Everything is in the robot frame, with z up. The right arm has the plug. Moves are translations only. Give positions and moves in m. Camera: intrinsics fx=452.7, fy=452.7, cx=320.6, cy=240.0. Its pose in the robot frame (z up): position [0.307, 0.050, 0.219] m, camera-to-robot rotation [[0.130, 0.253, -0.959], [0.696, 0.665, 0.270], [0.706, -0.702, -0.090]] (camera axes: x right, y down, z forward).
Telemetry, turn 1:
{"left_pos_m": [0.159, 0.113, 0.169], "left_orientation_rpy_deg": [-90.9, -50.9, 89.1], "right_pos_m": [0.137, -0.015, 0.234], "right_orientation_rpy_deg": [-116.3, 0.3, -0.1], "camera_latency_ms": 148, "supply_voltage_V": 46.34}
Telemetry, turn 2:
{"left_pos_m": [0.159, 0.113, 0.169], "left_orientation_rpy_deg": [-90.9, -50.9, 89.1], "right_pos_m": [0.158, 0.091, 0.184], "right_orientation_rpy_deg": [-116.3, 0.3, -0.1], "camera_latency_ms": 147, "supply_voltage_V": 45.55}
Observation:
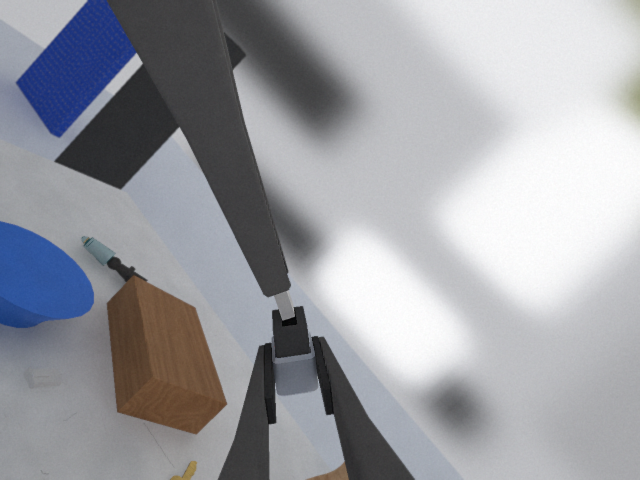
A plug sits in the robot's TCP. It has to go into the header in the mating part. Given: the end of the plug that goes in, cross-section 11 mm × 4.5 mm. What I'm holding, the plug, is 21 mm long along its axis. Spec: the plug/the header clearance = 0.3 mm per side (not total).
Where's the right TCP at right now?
[0.158, 0.091, 0.184]

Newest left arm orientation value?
[-90.9, -50.9, 89.1]

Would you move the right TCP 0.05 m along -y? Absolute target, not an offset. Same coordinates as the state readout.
[0.158, 0.041, 0.184]

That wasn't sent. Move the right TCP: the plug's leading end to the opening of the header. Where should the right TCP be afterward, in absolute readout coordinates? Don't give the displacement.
[0.162, 0.091, 0.184]
